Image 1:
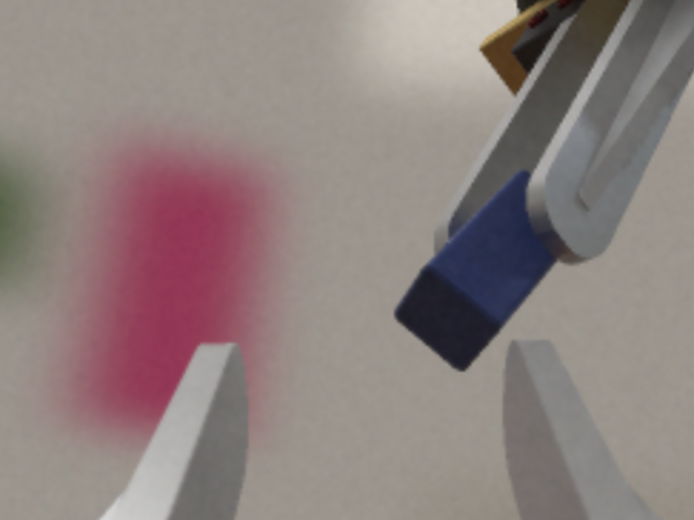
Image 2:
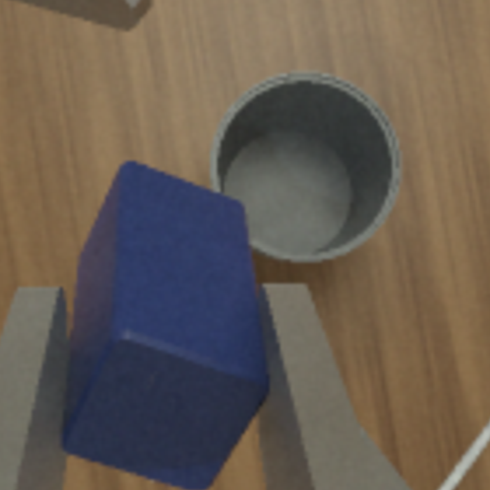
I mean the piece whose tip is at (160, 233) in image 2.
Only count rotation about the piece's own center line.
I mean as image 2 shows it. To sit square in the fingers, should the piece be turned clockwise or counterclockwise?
Counterclockwise
